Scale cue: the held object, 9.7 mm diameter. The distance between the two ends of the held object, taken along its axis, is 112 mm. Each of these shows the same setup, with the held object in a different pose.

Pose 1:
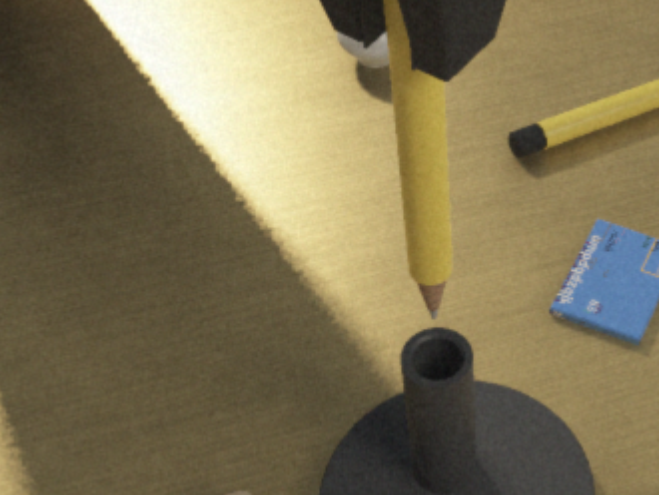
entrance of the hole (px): [436, 356]

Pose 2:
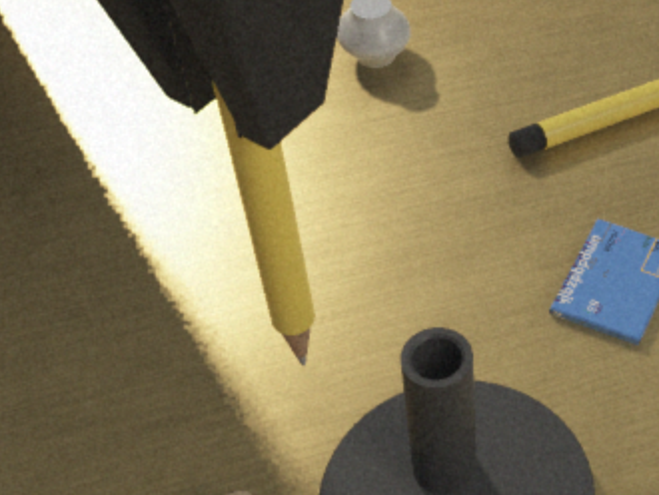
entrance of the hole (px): [436, 356]

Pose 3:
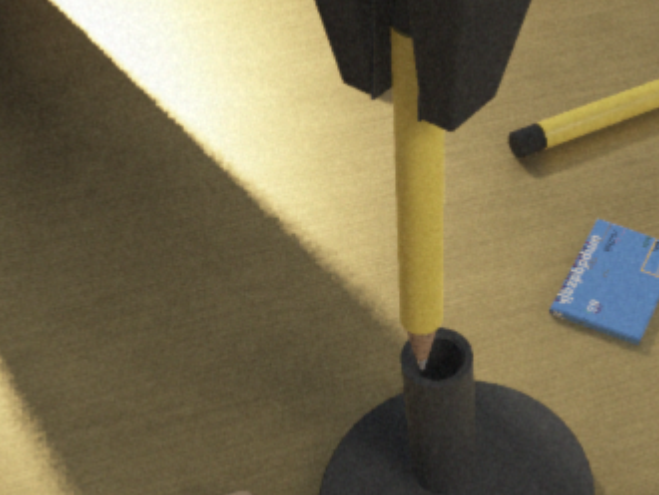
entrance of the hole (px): [436, 356]

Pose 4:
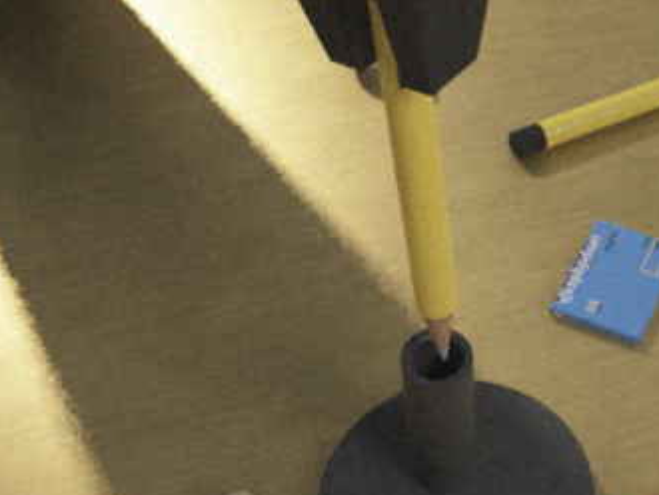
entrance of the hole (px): [436, 356]

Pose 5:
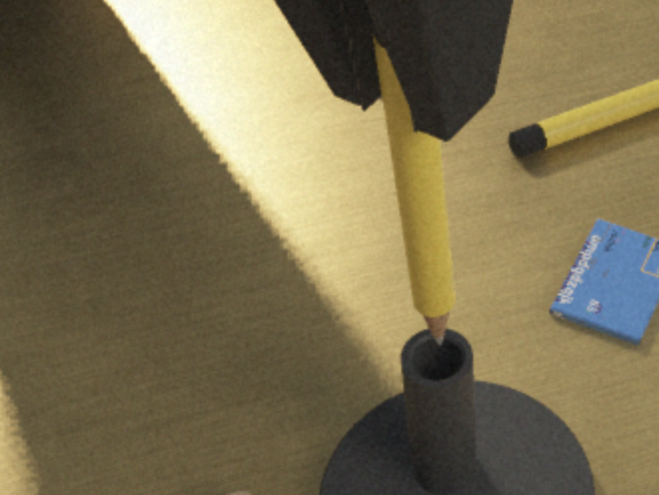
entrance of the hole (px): [436, 356]

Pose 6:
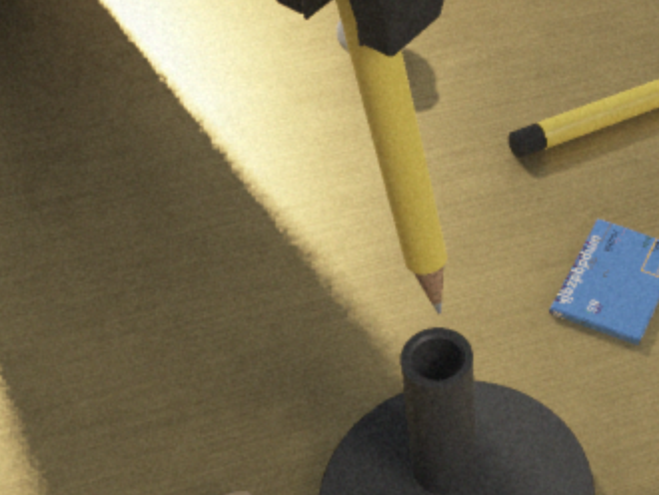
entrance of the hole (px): [436, 356]
